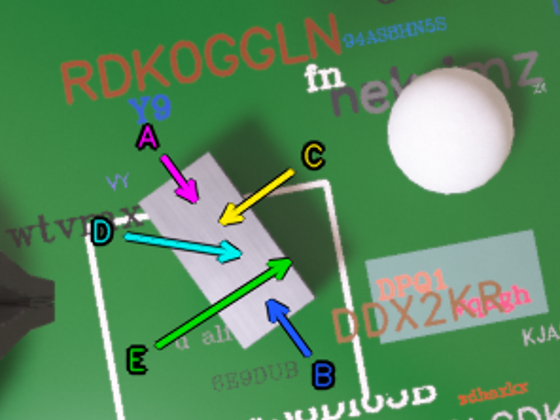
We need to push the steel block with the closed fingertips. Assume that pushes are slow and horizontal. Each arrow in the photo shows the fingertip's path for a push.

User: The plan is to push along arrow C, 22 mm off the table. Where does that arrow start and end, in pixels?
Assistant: From (291, 172) to (223, 221)

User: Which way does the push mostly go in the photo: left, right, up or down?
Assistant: left

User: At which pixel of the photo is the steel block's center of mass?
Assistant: (231, 251)

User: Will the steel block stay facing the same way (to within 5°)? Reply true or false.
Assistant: false
